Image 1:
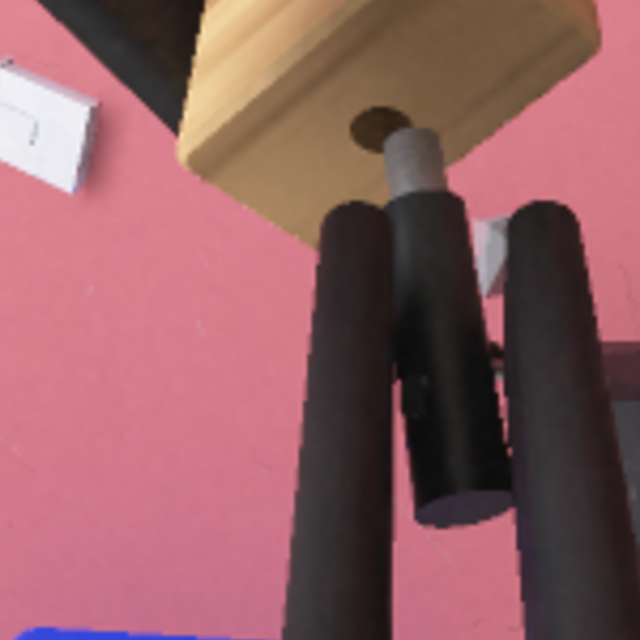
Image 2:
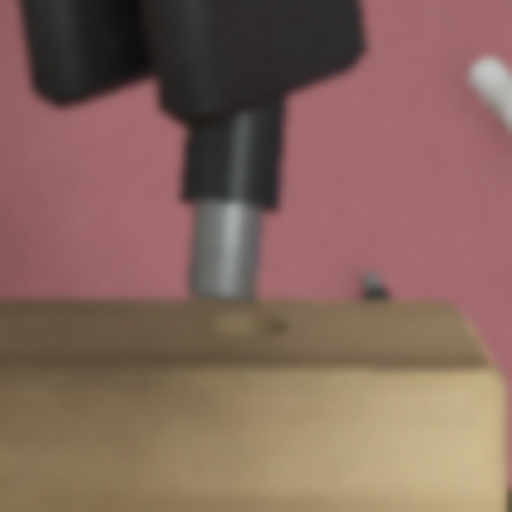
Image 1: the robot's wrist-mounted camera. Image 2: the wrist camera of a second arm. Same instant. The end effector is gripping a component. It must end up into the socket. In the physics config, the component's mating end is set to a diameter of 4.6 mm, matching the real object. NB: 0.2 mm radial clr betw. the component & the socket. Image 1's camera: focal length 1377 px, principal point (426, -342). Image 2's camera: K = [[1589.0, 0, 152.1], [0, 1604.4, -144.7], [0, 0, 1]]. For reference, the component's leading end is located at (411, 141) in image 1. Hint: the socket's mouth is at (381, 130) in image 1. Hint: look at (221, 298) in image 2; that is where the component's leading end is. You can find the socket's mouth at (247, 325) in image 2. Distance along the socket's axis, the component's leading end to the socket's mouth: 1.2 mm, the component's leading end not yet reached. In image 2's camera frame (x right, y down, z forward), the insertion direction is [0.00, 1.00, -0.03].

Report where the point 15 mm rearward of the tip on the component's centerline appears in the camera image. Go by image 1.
(440, 337)

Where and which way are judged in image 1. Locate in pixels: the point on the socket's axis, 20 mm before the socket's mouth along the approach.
(376, 358)

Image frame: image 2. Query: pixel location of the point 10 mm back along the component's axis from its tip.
(234, 140)

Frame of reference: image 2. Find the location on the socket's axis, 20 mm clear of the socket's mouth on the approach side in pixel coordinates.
(245, 3)

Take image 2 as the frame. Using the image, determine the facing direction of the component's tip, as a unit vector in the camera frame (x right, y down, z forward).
[-0.10, 0.95, -0.30]

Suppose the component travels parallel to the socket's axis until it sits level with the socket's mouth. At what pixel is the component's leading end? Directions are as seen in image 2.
(221, 318)

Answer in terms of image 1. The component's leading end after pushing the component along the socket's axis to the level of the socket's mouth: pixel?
(411, 129)

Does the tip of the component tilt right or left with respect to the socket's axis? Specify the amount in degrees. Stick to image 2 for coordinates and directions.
5° left

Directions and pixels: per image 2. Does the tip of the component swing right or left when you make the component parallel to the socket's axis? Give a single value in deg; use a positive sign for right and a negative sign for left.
5

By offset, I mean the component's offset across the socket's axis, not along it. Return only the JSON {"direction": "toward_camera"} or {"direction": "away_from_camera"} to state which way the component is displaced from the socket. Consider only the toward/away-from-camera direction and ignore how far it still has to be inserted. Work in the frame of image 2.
{"direction": "away_from_camera"}

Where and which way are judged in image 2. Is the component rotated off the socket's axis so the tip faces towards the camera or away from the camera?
towards
